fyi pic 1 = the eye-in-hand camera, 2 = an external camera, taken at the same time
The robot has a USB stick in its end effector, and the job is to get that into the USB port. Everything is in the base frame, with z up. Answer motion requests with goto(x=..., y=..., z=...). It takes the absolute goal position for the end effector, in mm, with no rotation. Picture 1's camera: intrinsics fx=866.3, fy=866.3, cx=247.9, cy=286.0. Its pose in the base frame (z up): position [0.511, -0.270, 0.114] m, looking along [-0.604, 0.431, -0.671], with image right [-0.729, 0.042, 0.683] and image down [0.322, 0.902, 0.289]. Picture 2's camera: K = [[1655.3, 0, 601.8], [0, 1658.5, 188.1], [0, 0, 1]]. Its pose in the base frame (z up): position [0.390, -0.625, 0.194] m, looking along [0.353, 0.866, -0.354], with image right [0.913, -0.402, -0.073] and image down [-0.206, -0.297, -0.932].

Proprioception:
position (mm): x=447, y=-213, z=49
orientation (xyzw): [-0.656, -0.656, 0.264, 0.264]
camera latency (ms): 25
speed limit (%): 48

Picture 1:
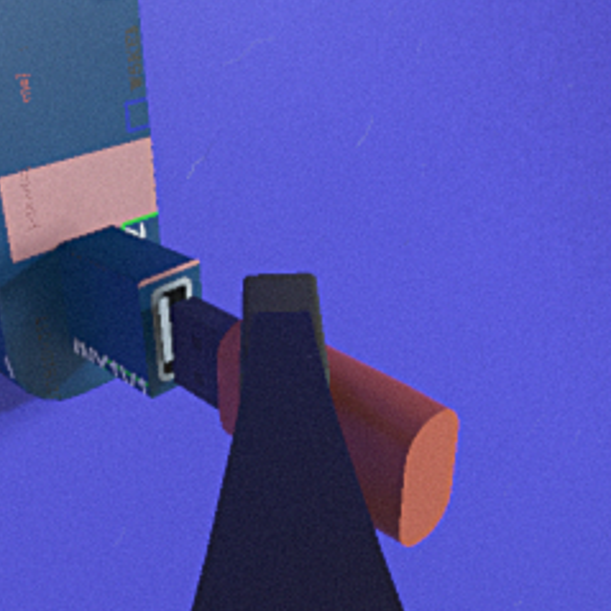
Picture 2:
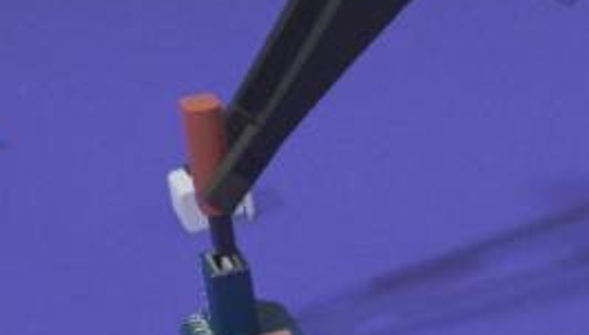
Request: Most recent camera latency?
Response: 25 ms
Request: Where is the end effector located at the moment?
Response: x=447, y=-213, z=49
